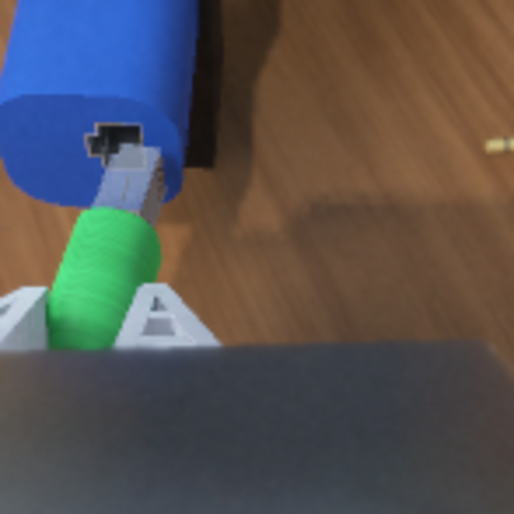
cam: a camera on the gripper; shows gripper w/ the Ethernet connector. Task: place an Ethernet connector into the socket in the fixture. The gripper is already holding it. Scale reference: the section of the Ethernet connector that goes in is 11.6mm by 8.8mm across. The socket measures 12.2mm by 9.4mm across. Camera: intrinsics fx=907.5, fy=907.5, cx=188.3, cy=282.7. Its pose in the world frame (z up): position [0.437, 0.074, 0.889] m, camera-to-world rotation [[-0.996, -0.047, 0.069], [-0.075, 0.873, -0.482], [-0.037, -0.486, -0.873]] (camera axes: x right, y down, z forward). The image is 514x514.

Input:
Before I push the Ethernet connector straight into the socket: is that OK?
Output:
Not yet. Tilt the Ethernet connector's rear end 9° to the right, pivoting on its leading end. Move the Ethernet connector 0.0045 m to the left and 0.0017 m away from the viewer. Then guide it straight in.
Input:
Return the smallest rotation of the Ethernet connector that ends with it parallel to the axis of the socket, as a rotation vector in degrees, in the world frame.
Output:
[-2, 0, 9]
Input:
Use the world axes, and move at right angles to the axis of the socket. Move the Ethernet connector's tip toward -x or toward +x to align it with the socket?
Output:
+x
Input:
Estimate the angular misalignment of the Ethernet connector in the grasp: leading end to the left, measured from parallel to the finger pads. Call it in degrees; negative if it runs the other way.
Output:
-13
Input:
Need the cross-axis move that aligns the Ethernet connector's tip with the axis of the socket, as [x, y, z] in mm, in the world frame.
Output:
[4.7, 0.0, -0.9]
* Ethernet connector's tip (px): [145, 166]
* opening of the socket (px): [121, 146]
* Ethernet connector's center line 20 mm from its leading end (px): [112, 264]
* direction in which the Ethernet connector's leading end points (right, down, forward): [0.23, -0.84, 0.49]
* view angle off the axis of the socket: 53°
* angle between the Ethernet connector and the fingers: 45°
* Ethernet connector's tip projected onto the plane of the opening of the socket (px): [147, 144]
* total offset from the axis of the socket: 0.0048 m
